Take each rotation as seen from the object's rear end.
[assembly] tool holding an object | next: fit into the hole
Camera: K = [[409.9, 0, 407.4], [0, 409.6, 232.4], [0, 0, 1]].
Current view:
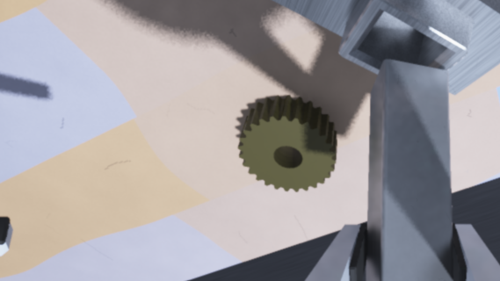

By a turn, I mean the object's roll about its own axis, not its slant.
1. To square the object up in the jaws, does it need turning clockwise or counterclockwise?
Counterclockwise

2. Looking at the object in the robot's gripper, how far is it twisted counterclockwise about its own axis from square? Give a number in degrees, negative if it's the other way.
-17
